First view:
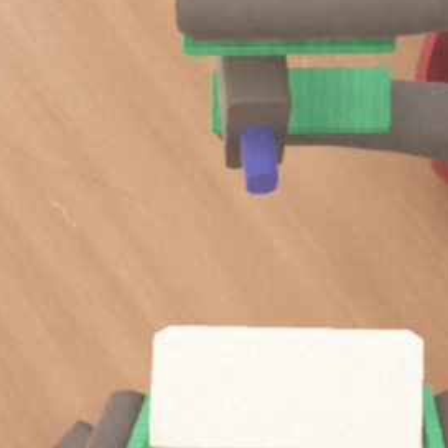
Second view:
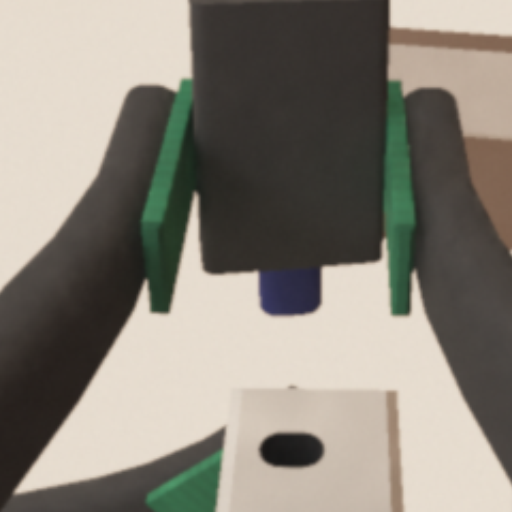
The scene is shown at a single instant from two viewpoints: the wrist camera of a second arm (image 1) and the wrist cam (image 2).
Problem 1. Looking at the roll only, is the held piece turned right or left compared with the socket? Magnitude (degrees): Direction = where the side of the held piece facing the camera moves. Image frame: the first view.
10 deg right
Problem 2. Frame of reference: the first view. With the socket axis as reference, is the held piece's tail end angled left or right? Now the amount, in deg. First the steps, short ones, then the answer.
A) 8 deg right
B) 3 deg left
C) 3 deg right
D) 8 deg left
Tip at [261, 184]
10 mm back along its center line: [254, 117]
If it were straight, that would be at [264, 117]
The difference has a component of 10.1 px left
At about 7.06 px/mm, that's 10.1 / 7.06 = 1.4 mm
Its tail end leans asin(1.4 / 10) = 8° that way, so its tip points right
Final answer: D
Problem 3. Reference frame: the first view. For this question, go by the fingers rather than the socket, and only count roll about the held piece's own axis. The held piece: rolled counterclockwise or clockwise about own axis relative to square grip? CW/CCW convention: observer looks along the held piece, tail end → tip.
counterclockwise
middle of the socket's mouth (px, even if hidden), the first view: [255, 340]
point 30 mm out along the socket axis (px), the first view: [263, 134]
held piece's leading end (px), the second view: [290, 305]
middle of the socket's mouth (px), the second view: [291, 449]
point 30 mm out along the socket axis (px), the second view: [290, 251]
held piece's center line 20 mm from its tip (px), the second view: [289, 138]
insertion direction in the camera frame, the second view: [-0.02, 0.85, 0.53]
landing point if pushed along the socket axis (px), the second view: [291, 449]
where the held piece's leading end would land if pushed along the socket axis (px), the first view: [255, 340]
